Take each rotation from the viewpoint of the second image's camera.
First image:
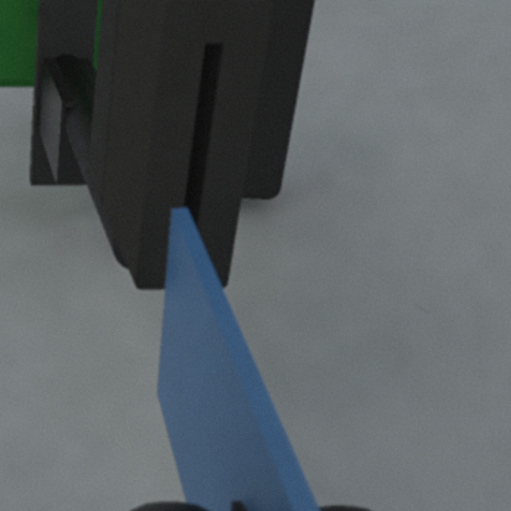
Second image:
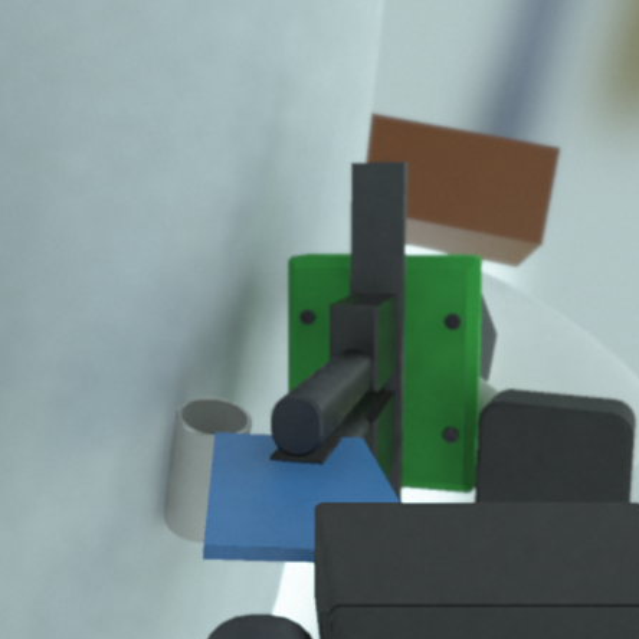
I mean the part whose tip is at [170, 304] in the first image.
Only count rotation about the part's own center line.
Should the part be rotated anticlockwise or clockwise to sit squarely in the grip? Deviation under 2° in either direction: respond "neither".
Anticlockwise
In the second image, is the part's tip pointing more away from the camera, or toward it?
Toward
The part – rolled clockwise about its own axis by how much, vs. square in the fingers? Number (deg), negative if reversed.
3
